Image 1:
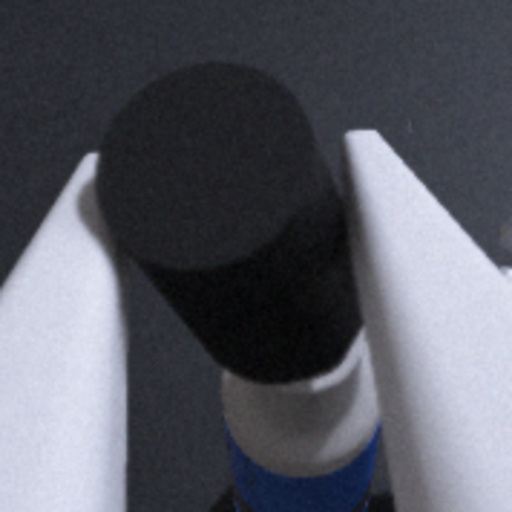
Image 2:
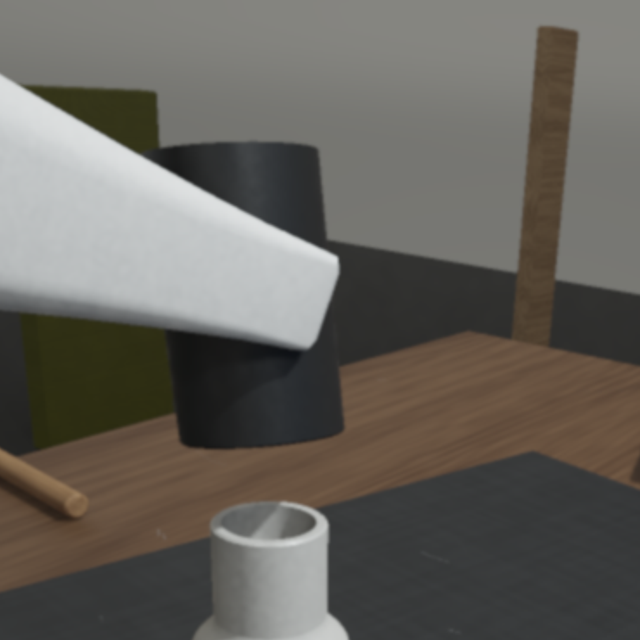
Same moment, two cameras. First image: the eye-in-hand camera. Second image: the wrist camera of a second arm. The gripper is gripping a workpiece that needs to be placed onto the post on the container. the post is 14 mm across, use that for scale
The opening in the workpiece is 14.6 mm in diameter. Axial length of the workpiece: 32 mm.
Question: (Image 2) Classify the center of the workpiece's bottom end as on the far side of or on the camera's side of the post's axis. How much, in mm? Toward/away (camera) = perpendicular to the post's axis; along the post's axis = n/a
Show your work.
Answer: Image 2: leading end at (263, 436), post at (269, 521)
Image 1: leading end at (280, 293), post at (302, 330)
Let g be the gap along the axis, d the offset away from image 2's camera, and s the offset to the right in image 2
s ≈ -0.5 mm
In image 2 it looks 10.1 mm out along the axis: 0.93 g + 0.38 d = 10.1
In image 1 it looks -2.3 mm across the axis (right is positive): -0.98 d + 0.18 s = -2.3
Solving: g = 9.9 mm, d = 2.3 mm
So: 2.3 mm to the far side
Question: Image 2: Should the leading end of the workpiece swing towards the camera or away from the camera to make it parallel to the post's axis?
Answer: away
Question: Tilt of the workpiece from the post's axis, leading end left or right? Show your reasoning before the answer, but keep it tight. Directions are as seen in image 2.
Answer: Leading end at (263, 436)
30 mm back along its center line: (232, 169)
If it were straight, that would be at (259, 169)
The difference has a component of 27.1 px left
At about 9.38 px/mm, that's 27.1 / 9.38 = 2.9 mm
Its back end leans asin(2.9 / 30) = 6° that way, so its leading end points right
So: right
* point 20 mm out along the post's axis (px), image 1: (302, 249)
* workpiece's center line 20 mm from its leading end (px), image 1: (235, 216)
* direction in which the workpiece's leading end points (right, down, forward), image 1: [0.22, 0.54, 0.81]
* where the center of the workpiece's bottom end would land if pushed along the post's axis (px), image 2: (264, 514)
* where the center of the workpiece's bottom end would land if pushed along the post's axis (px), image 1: (281, 331)
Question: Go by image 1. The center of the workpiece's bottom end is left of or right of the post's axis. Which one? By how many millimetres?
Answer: 2.3 mm left
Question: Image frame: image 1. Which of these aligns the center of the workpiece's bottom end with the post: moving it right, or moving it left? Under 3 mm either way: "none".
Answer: none
